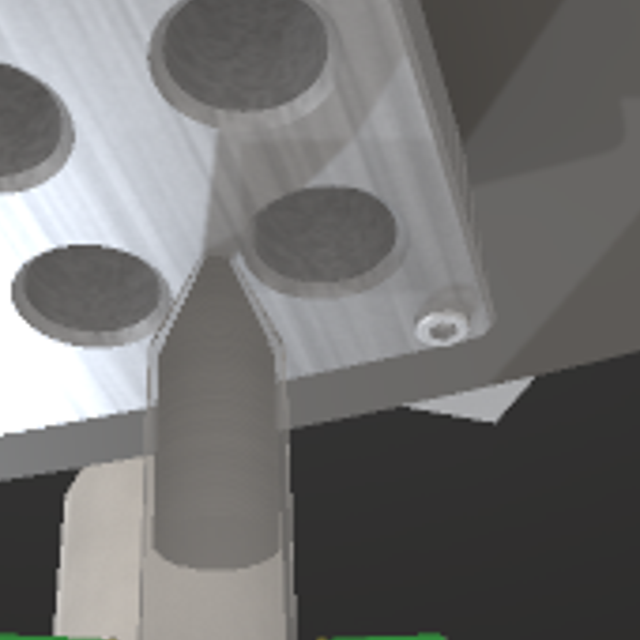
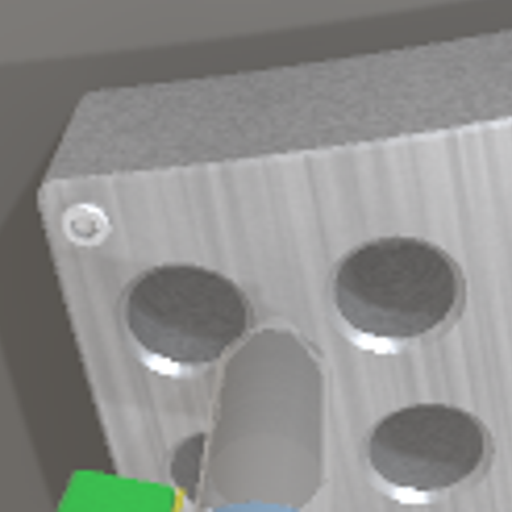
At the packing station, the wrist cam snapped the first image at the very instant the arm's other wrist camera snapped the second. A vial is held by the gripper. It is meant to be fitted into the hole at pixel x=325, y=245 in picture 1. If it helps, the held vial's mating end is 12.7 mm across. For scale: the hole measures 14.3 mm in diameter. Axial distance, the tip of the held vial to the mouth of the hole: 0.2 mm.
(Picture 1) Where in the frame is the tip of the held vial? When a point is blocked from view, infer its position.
x=216, y=257

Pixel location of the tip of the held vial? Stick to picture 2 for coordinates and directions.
x=276, y=327

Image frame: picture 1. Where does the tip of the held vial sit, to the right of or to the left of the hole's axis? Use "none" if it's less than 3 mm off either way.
Left

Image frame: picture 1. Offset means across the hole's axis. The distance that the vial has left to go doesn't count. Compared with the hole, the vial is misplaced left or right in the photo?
Left

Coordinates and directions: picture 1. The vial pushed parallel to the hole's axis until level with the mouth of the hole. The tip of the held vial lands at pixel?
x=216, y=256

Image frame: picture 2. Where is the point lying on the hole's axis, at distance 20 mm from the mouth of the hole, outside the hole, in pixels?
x=166, y=416

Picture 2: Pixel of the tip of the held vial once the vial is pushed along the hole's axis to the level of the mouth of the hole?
x=276, y=326

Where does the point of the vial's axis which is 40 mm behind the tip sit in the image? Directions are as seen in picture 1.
x=217, y=638

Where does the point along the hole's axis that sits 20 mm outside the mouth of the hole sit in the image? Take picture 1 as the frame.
x=338, y=413

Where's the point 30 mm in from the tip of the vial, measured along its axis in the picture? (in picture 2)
x=266, y=468

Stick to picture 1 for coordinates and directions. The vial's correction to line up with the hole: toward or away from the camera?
Toward

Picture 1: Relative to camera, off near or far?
Far

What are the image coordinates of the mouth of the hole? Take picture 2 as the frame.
x=185, y=322

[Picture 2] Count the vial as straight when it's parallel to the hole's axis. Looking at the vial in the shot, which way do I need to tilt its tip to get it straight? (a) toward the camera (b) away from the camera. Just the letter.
a

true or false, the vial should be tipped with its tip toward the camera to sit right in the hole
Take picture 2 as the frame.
true

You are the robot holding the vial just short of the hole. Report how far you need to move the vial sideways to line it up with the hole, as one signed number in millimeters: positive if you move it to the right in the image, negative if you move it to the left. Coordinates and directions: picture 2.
-11 mm

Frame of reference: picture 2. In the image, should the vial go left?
Yes
